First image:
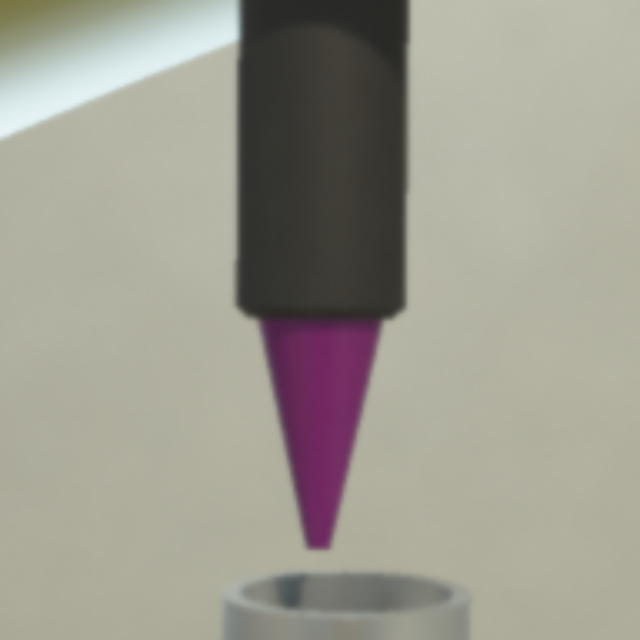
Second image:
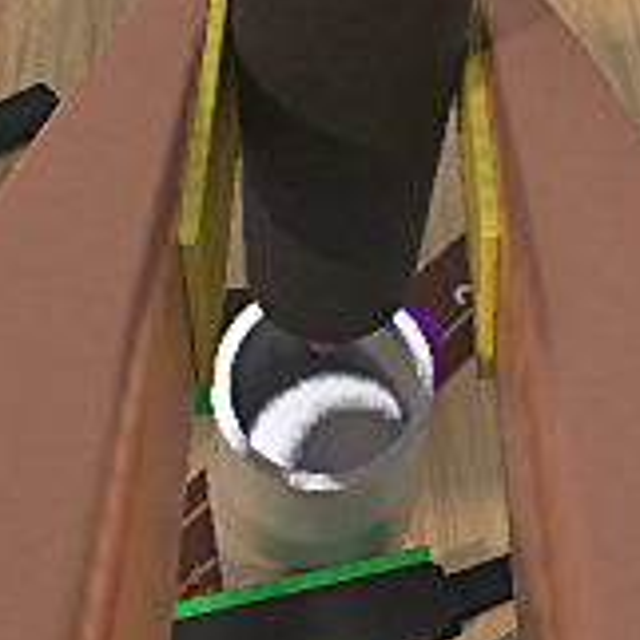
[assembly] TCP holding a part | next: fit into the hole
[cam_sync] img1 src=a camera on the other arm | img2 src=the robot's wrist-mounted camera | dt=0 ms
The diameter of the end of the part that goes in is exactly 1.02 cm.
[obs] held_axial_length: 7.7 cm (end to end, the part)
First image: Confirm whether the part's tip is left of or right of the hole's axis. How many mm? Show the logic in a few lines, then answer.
Tip at (318, 548), hole at (346, 591)
Gap along the axis ≈ 3.5 mm
Pushed straight in, it lands at (317, 590)
Its miss has a component of 28.6 px left
Scale that way ≈ 12.21 px/mm
Offset = 28.6 / 12.21 = 2.3 mm
So: Left, 2.3 mm

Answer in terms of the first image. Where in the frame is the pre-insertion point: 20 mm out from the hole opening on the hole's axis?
(348, 346)

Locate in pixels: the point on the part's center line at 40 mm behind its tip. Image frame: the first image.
(323, 55)

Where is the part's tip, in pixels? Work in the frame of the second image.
(324, 344)

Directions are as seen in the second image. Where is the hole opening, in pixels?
(324, 381)

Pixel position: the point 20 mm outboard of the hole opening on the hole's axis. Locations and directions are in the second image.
(330, 304)

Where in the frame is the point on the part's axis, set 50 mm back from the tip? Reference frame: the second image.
(346, 82)

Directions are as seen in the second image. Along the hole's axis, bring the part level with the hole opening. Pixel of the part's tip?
(323, 356)

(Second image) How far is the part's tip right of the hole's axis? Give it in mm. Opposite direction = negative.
-0.3
